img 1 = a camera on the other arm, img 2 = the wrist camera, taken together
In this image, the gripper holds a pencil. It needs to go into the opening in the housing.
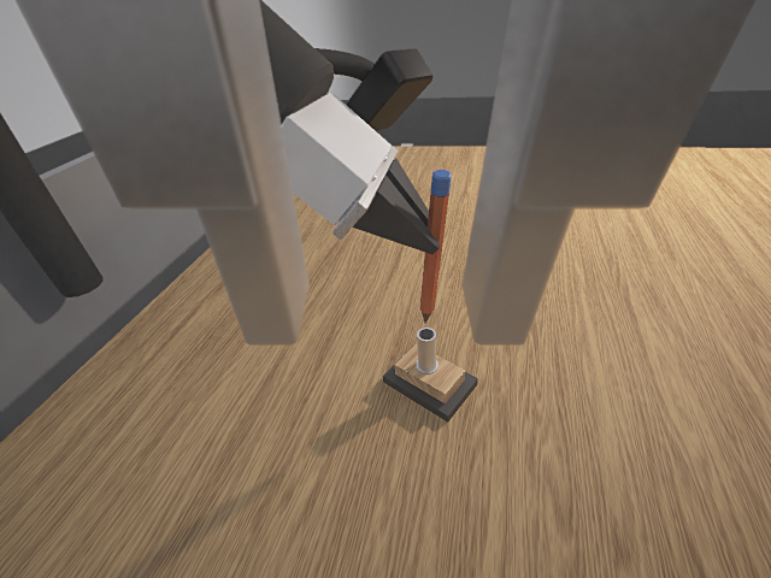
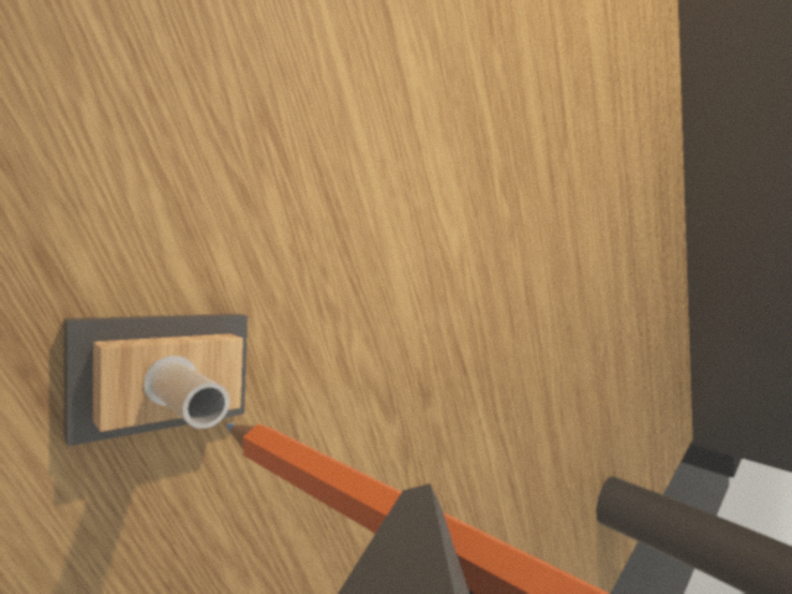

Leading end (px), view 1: (425, 323)
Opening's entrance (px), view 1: (426, 334)
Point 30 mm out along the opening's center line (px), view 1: (425, 305)
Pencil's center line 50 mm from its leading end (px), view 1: (430, 273)
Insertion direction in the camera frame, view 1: [0.08, 0.78, 0.62]
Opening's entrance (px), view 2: (207, 405)
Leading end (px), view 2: (227, 425)
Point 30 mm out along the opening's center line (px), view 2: (248, 434)
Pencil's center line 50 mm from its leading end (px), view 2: (341, 486)
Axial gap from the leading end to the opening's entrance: 14.0 mm
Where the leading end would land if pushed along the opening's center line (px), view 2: (210, 412)
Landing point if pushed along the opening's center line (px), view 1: (425, 336)
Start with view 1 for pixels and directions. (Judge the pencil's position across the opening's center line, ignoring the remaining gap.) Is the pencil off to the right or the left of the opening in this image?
The left
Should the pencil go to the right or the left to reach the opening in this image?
The right
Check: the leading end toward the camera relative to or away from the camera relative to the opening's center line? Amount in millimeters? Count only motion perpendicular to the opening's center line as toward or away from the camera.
Toward, 2.8 mm
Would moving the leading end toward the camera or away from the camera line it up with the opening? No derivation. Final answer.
Away
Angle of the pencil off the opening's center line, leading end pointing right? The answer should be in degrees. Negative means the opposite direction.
-5
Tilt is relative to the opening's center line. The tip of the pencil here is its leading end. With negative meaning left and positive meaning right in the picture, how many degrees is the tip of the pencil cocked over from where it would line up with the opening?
-5°
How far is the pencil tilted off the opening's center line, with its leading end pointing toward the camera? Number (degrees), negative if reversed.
-5
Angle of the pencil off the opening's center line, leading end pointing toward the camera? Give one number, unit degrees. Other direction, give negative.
-5
